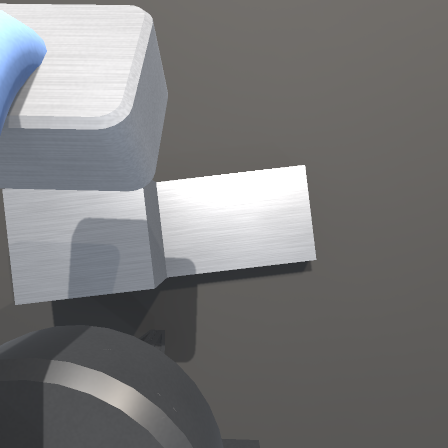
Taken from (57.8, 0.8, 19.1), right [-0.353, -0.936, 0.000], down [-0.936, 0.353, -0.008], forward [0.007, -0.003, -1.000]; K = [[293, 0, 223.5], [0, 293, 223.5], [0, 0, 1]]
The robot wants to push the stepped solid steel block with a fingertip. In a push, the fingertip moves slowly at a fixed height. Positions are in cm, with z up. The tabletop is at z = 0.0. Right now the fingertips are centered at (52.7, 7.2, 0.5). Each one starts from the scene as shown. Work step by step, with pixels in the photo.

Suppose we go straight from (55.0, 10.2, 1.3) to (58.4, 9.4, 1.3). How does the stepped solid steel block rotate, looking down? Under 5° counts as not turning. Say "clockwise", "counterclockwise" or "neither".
Center of mass: (137, 232)
Path: (94, 324) to (87, 266)
Looking along the push, its line passes 3.4 cm left of the center of mass.
Pushing on the left turns it clockwise.
Answer: clockwise

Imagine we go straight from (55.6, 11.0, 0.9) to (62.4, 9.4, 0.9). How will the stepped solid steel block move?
Center of mass: (137, 232)
Path: (81, 318) to (68, 206)
Looking along the push, its line passes 4.3 cm left of the center of mass.
Pushing on the left turns it clockwise.
Answer: It slides, and turns clockwise by about 35° (seen from above).

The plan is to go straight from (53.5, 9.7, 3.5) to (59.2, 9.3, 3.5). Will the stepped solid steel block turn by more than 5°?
Center of mass: (137, 232)
Path: (96, 360) to (64, 258)
Looking along the push, its line passes 3.6 cm left of the center of mass.
Pushing on the left turns it clockwise.
Answer: Yes

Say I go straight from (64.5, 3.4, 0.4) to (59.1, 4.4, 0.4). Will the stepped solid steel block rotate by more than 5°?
Center of mass: (137, 232)
Path: (149, 142) to (163, 227)
Looking along the push, its line passes 1.3 cm left of the center of mass.
Pushing on the left turns it clockwise.
Answer: Yes

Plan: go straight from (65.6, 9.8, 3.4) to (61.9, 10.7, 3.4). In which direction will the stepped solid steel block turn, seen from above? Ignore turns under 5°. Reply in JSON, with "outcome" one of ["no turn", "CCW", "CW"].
Center of mass: (137, 232)
Path: (15, 148) to (23, 220)
Looking along the push, its line passes 5.5 cm right of the center of mass.
Pushing on the right turns it counterclockwise.
Answer: {"outcome": "CCW"}

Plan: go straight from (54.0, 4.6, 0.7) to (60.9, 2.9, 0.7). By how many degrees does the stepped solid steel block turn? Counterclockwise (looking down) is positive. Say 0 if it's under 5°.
Center of mass: (137, 232)
Path: (189, 304) to (176, 191)
Looking along the push, its line passes 2.4 cm right of the center of mass.
Pushing on the right turns it counterclockwise.
Answer: 38
